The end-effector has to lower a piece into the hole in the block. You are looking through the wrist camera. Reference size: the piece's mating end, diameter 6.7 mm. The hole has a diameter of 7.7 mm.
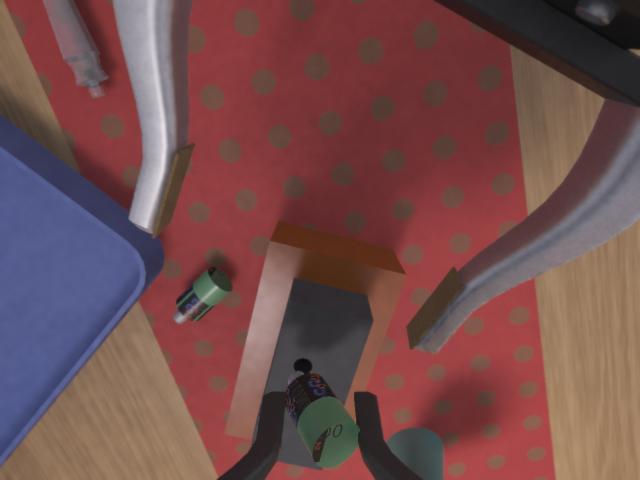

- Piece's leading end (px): [296, 378]
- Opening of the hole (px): [302, 366]
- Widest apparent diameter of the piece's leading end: 19 px
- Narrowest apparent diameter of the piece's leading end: 14 px
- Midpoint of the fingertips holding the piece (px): [320, 394]
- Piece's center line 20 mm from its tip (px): [318, 415]
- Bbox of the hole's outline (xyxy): [293, 358, 312, 374]
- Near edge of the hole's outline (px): [303, 358]
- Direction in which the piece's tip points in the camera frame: [-0.42, -0.29, 0.86]
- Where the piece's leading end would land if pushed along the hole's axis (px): [297, 359]
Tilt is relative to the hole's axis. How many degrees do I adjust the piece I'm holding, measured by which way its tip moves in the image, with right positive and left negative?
25.3°
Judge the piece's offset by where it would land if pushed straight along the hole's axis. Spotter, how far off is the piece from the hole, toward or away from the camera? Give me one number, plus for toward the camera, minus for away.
+3 mm
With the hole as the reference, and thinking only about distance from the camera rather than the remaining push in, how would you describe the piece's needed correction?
Further from the camera
